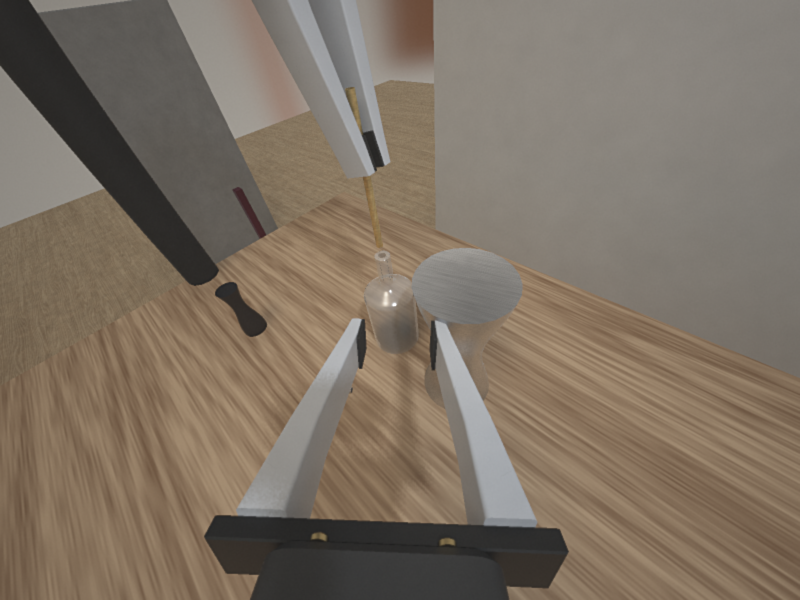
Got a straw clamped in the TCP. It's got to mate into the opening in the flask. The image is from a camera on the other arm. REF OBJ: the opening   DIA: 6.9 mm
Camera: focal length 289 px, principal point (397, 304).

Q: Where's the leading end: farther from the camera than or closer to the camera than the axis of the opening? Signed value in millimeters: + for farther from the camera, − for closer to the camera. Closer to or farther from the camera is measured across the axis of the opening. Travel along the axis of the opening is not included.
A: -0.3
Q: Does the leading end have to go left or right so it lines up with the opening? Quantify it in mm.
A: Right, 0.5 mm
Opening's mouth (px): (382, 255)
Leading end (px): (379, 245)
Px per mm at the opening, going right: 1.2
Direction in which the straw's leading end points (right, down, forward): [0.11, 0.66, 0.74]
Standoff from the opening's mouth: 10.6 mm
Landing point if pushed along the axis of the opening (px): (381, 255)
